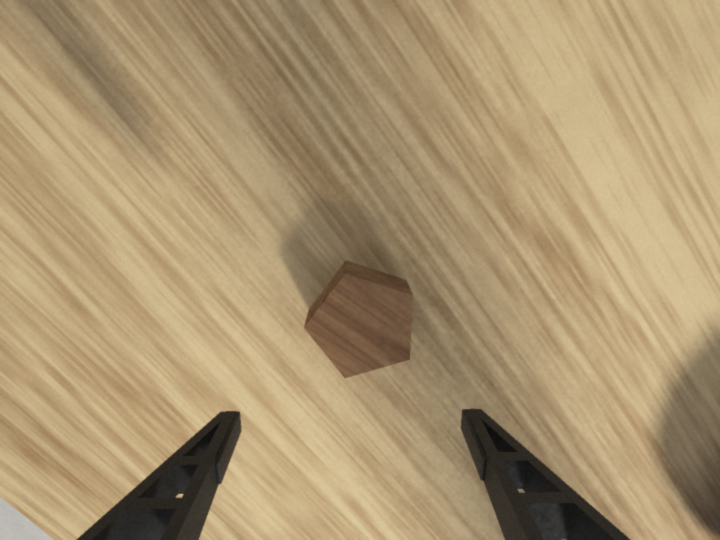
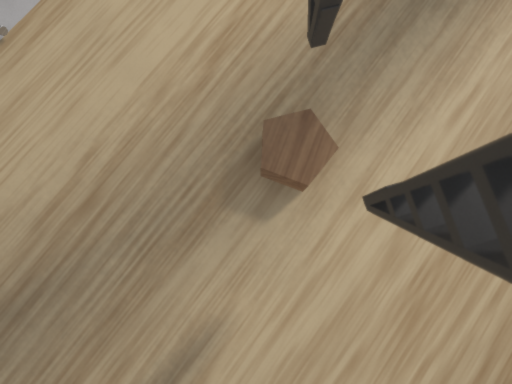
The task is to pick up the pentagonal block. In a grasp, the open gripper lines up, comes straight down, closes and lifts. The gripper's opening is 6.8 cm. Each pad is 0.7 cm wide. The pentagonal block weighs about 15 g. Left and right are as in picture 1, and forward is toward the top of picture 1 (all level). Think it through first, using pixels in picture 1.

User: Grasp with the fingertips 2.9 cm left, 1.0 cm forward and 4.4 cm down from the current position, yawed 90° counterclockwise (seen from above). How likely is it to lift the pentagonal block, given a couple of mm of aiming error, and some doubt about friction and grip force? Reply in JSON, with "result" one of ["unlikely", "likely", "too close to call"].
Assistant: Open fingertips: (283, 405) and (275, 248)
Their height above the table: 1.5 cm
Way in: clear.
Between the pads: nothing. They close 0.7 cm to the side of it.
Answer: {"result": "unlikely"}
